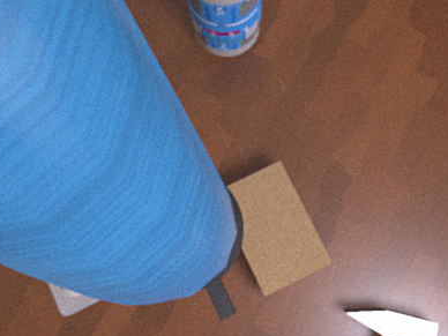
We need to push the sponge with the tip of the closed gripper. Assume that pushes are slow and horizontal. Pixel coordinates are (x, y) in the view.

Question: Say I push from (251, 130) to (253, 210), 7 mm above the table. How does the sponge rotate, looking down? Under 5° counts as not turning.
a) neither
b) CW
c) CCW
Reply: c

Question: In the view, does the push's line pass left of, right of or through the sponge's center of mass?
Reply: Left of it

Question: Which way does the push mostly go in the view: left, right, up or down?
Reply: down
